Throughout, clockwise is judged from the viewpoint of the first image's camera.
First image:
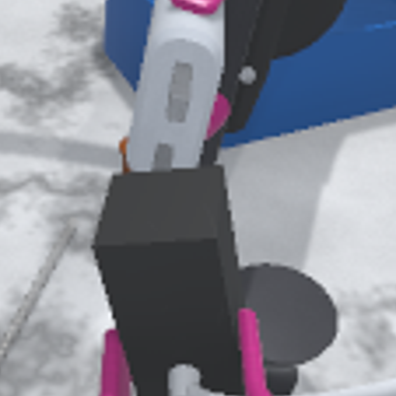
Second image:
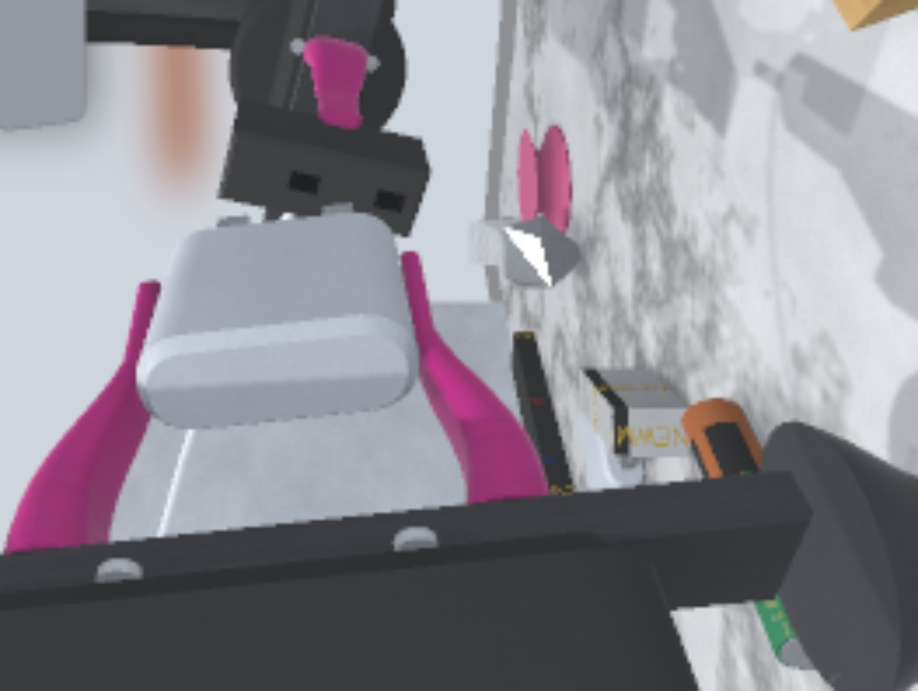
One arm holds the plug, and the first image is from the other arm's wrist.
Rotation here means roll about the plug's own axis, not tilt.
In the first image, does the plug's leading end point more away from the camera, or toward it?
toward
